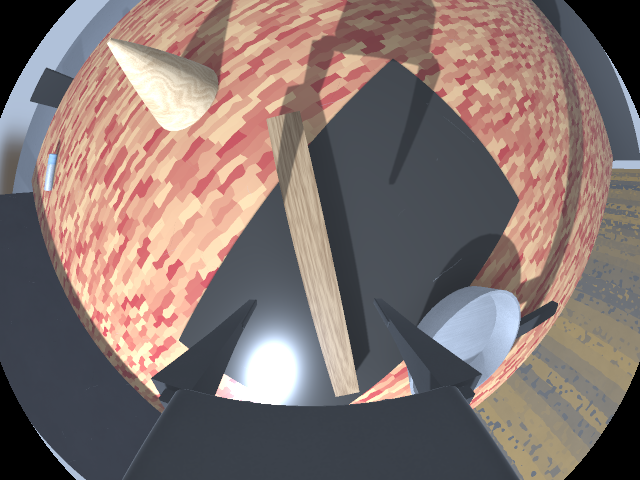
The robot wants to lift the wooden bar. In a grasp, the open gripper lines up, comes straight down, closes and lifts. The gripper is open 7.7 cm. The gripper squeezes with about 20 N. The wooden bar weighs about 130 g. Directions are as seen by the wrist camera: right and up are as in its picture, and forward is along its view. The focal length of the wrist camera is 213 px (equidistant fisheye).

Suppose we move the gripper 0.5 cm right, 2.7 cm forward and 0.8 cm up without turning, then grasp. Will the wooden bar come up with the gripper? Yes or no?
No

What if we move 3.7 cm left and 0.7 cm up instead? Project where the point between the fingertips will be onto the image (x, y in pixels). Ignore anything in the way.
(258, 291)

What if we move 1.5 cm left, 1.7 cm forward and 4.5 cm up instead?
(294, 234)

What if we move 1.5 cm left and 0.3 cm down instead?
(293, 306)

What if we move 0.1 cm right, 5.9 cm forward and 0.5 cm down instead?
(318, 289)
